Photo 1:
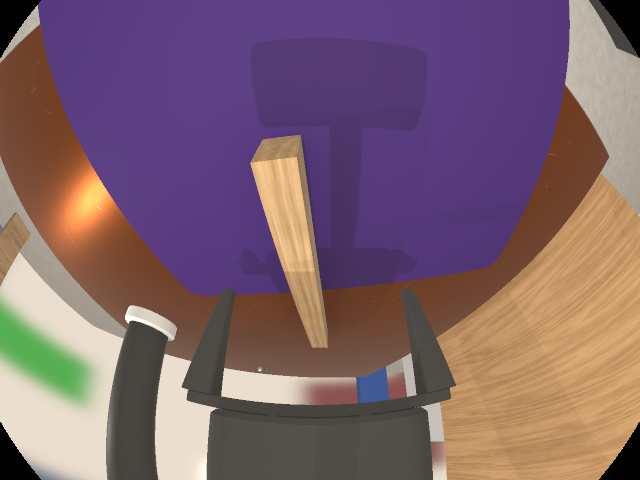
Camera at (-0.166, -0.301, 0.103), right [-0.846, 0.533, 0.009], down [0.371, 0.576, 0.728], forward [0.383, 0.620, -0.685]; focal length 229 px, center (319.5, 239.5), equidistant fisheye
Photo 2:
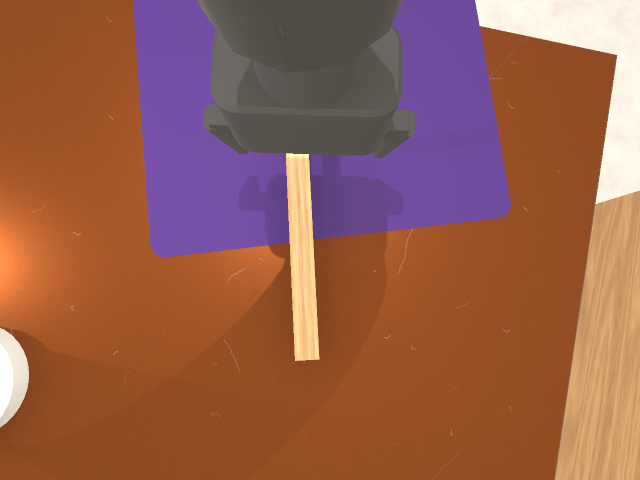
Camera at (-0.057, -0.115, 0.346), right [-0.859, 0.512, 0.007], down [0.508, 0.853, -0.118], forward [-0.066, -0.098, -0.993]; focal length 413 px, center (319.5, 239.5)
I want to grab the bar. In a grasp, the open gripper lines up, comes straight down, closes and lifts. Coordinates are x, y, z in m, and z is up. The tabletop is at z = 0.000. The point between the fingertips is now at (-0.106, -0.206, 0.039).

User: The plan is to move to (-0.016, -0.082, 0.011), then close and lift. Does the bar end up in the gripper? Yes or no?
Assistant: Yes

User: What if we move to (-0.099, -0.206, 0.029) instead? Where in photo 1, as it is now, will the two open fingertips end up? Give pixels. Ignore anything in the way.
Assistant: (231, 280) and (387, 280)

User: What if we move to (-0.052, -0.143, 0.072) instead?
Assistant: (246, 371) and (363, 373)

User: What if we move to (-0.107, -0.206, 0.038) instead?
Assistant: (236, 288) and (402, 287)

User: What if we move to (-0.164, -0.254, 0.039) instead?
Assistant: (243, 185) and (491, 193)

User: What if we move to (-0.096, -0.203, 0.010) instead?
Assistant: (238, 260) and (379, 260)
